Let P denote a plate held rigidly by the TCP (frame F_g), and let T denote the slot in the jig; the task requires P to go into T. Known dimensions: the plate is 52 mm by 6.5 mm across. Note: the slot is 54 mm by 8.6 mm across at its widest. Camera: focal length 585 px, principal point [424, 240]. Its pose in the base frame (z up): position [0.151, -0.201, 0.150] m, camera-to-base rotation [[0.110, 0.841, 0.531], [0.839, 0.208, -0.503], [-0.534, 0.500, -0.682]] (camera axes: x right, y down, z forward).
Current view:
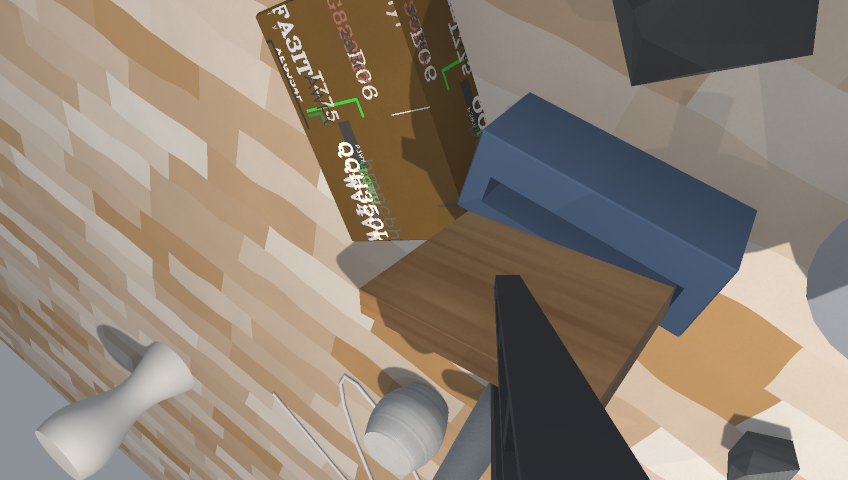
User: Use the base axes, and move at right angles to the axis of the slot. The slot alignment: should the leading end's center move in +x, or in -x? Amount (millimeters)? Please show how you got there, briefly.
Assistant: Move right ≈ 1.1 mm, along [0.46, 0.89, 0.00]
Move away from the camera ≈ 3.4 mm, along [0.89, -0.46, 0.00]
x: 1.1 × 0.46 + 3.4 × 0.89 = 3.5 mm
Answer: 3.5 mm +x
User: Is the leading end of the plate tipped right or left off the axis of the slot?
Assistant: Right
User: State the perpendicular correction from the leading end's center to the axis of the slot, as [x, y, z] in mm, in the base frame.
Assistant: [3.5, -0.6, 0.0]
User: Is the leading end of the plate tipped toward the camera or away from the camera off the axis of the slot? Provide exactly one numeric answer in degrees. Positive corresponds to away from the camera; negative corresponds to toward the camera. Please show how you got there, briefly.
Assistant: If it were straight, the plate would be seen about 40° from end-on
It's seen about 40° from end-on
Its rear end leans 40 - 40 = 0°
Answer: 0
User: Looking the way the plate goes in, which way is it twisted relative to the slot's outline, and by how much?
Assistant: Counterclockwise, 17°
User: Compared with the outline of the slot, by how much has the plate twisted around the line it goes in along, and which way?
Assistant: Anticlockwise, 17°.
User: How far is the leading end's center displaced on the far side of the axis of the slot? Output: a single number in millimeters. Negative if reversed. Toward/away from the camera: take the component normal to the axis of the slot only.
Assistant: -3.4
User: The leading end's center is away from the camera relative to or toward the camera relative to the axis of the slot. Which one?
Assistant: Toward
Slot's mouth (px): [576, 242]
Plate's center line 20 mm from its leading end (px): [516, 299]
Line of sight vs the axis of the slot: 38°
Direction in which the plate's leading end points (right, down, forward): [0.61, -0.43, 0.66]
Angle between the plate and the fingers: 38°
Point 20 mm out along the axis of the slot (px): [545, 285]
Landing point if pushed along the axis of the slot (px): [578, 230]
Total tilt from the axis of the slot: 6°
